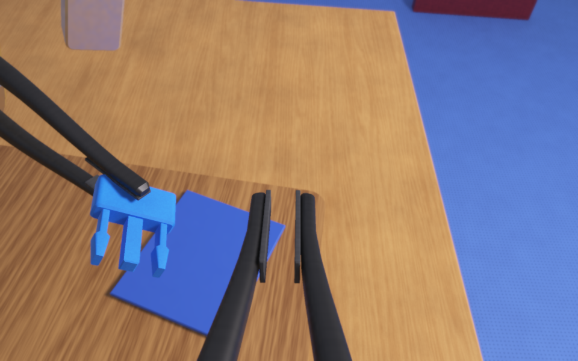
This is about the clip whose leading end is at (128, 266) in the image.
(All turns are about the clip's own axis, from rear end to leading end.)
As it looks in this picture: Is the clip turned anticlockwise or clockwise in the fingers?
clockwise

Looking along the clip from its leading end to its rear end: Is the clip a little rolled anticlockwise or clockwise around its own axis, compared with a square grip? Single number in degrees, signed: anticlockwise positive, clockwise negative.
-15

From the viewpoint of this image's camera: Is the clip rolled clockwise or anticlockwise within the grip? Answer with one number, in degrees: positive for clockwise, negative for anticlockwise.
15
